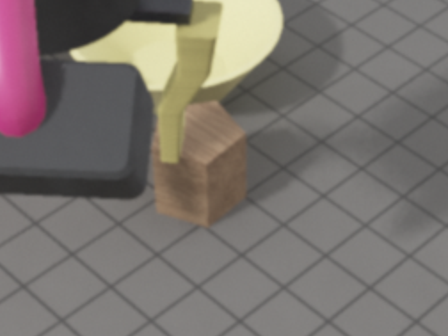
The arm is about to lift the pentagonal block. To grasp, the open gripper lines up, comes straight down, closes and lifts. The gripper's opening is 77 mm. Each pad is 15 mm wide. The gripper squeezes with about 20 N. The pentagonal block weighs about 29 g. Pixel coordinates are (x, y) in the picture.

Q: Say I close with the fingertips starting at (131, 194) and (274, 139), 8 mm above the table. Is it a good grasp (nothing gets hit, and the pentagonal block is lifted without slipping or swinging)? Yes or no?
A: Yes
